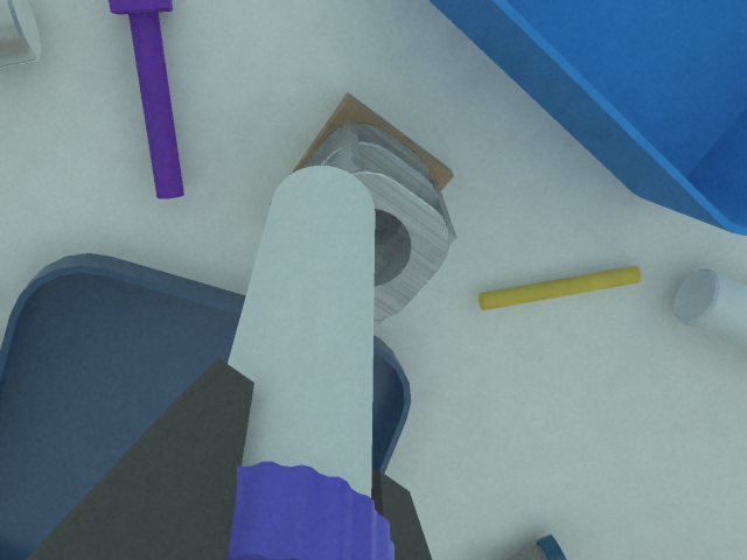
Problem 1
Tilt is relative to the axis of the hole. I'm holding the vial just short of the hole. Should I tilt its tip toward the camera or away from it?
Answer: Away from the camera.

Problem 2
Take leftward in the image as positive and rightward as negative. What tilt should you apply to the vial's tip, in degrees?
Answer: 3°

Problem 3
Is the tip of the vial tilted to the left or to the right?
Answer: The tip is tilted to the right.

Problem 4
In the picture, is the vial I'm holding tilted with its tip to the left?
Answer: No

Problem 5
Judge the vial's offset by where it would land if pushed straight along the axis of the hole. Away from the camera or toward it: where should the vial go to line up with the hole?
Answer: Away from it

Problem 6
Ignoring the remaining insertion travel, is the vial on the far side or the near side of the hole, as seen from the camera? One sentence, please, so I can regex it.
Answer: It is on the near side.

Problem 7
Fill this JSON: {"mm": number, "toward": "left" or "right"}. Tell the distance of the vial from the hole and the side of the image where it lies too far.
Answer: {"mm": 11.0, "toward": "left"}
